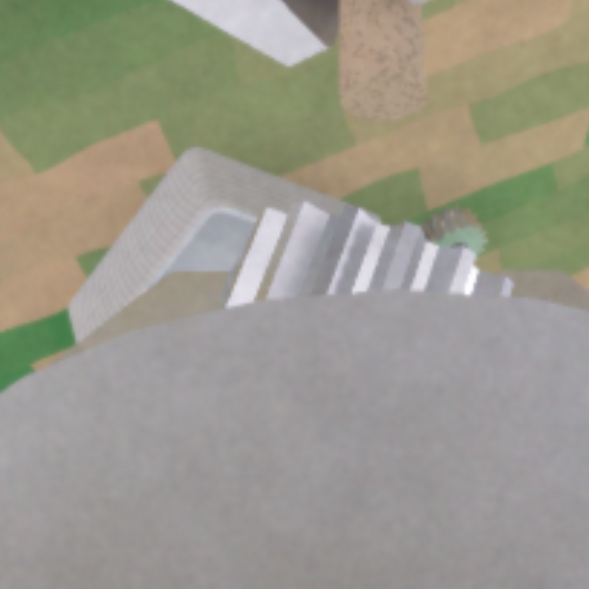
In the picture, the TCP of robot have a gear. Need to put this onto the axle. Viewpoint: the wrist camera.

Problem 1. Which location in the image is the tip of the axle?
(383, 98)

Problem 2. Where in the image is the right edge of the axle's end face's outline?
(426, 97)

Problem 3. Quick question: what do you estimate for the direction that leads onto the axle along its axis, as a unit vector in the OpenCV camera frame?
[0.00, -0.90, 0.43]

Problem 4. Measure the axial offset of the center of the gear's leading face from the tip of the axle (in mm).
25.2

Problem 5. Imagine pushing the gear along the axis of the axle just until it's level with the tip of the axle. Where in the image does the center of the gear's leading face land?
(383, 85)

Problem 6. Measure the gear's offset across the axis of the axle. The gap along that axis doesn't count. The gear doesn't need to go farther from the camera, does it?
Yes, it does.

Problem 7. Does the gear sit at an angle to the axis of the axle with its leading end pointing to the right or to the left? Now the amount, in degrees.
19° right
